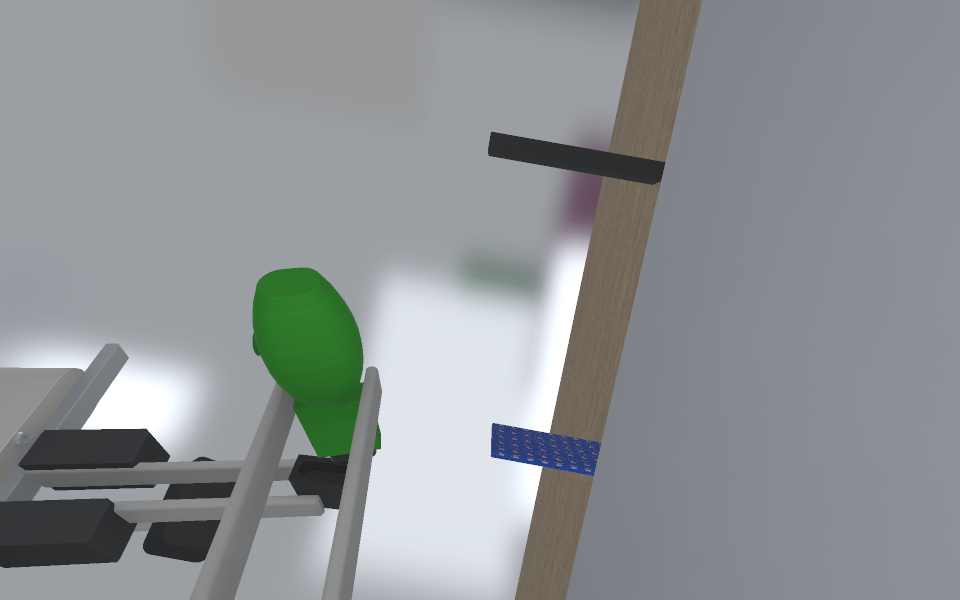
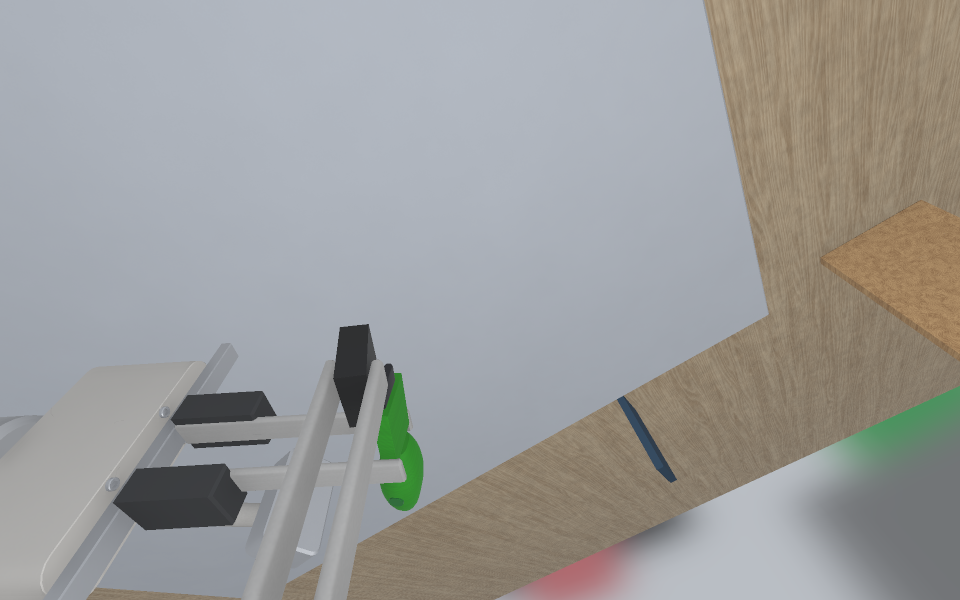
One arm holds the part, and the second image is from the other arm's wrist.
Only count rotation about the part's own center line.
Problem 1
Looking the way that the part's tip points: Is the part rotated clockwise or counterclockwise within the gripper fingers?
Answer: Counterclockwise
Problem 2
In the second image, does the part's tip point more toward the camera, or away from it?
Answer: Toward
